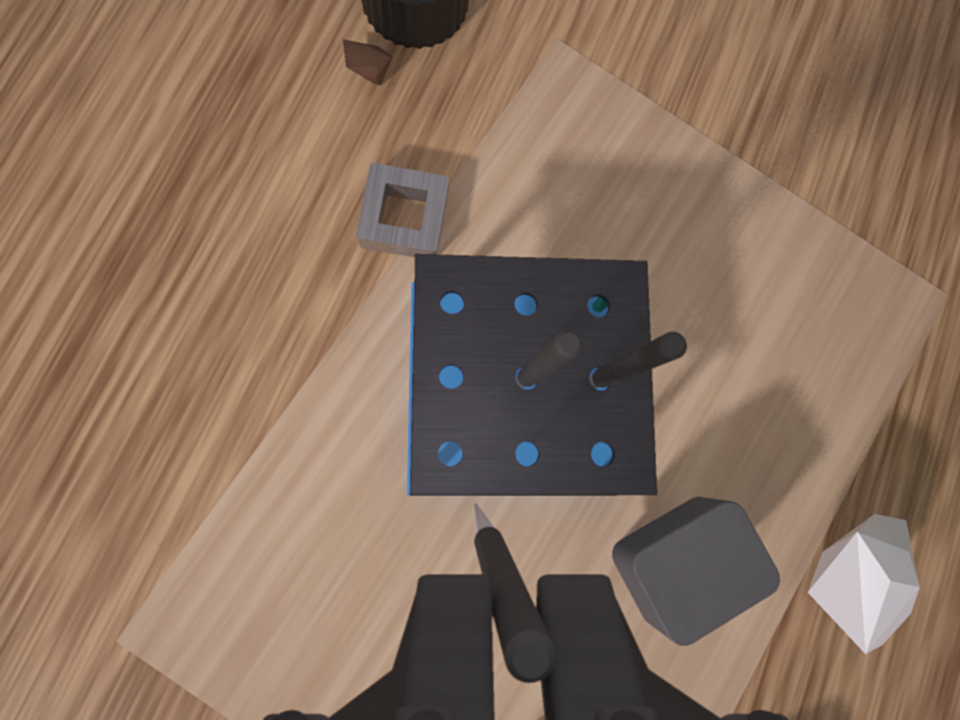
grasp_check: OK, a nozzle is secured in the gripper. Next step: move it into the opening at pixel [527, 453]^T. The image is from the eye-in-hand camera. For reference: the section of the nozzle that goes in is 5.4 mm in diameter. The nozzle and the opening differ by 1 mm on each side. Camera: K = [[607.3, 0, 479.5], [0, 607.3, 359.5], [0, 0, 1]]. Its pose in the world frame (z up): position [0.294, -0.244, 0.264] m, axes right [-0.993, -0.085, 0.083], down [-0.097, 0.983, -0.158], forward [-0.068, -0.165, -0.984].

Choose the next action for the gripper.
Swing the nozzle's rear end 6° up in the image, pivoting on its tip. Shift the nozzle 0.0170 m right and 0.0144 m up in the image. Then guide it straight in.
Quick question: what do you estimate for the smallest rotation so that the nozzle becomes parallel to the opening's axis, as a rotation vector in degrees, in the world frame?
[6, 0, 0]
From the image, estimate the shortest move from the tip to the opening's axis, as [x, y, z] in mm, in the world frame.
[-15.7, -15.8, 0.0]
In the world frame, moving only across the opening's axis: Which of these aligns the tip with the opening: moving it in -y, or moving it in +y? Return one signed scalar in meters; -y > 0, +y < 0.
0.0158
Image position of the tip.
x=475, y=505
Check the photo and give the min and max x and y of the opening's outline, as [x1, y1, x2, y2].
[515, 441, 539, 466]
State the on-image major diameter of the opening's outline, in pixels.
25 px
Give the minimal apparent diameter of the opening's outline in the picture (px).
24 px
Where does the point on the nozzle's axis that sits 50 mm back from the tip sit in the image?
x=492, y=551
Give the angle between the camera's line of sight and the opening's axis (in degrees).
9°
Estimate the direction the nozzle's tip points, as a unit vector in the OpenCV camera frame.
[-0.07, 0.05, 1.00]
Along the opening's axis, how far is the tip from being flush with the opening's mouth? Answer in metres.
Unclear when looking along the axis: probably 0.0040 to 0.0240 m. A look from the side would help.
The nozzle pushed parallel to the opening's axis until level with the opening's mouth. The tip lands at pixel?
x=472, y=502
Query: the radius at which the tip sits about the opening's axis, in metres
0.0223 m
